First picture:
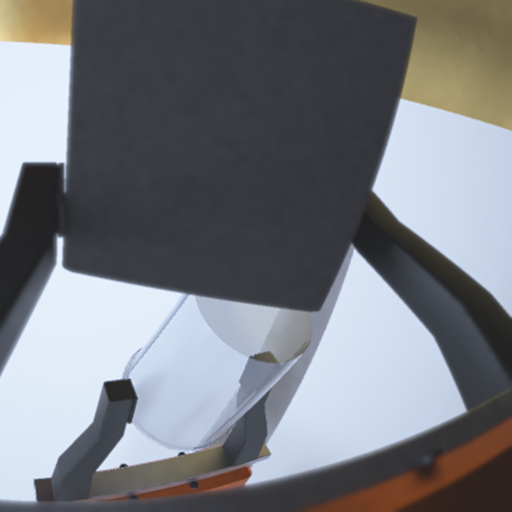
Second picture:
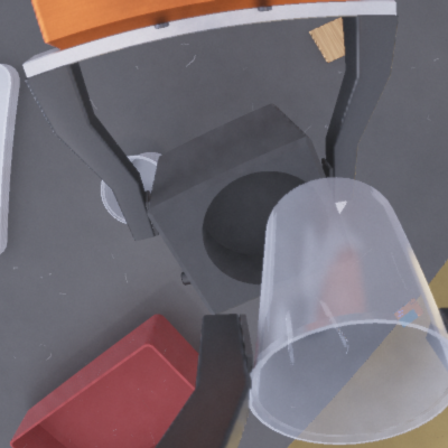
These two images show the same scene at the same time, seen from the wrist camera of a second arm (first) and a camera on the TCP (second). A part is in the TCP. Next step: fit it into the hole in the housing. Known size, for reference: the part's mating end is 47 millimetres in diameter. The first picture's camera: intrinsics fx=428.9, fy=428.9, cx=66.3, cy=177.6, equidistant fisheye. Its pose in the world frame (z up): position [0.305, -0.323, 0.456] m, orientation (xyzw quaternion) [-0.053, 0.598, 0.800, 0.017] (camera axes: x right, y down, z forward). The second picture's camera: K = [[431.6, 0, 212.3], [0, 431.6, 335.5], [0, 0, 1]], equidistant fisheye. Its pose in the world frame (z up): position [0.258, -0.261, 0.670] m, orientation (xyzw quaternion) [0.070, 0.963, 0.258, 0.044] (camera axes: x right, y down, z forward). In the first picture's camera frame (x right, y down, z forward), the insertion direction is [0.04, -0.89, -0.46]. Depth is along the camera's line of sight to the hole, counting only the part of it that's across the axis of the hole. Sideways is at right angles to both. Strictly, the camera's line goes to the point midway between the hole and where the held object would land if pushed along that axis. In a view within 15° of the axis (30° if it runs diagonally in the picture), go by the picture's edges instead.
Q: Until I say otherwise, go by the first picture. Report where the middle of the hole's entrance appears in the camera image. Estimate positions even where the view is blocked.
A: (209, 238)
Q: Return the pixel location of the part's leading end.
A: (256, 304)
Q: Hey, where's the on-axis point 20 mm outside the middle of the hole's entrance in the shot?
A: (196, 287)
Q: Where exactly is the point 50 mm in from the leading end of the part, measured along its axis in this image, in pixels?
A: (195, 377)
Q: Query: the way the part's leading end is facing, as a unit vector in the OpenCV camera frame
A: [0.21, -0.80, -0.57]
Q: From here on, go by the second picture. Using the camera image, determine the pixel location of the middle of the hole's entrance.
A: (266, 231)
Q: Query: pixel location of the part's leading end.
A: (332, 235)
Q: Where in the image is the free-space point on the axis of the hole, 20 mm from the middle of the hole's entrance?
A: (275, 256)
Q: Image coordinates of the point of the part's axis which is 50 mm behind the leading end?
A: (350, 347)
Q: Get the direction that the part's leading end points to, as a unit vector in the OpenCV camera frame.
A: [0.09, -0.76, 0.64]
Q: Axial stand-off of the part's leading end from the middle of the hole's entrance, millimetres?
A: 22.7 mm
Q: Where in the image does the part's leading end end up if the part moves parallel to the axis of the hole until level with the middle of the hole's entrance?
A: (316, 209)
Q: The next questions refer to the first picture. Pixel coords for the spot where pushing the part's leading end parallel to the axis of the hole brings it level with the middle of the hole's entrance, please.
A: (277, 250)
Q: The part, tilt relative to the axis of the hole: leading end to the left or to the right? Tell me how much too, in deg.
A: right, 13°
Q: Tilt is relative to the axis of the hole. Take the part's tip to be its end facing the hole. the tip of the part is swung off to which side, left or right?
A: right
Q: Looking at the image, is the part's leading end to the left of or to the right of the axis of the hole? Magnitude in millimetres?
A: right, 21.3 mm
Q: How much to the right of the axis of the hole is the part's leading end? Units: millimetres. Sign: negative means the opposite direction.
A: 21.3
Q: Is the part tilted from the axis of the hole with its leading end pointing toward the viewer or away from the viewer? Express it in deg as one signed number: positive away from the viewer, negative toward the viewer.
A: -2
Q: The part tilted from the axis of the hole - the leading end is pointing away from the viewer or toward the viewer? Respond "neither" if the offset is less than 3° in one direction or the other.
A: neither
